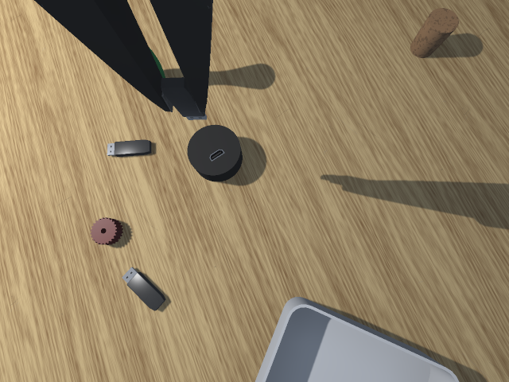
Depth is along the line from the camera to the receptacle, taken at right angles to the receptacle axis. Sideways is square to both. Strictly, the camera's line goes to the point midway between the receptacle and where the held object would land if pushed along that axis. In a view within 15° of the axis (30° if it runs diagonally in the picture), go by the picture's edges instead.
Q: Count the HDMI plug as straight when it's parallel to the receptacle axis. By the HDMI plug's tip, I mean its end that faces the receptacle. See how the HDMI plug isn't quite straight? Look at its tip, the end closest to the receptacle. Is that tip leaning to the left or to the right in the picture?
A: Right
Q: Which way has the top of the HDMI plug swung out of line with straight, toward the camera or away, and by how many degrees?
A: Toward the camera, 2.8°
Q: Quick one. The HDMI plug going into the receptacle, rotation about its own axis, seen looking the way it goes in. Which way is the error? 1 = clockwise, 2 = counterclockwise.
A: 1
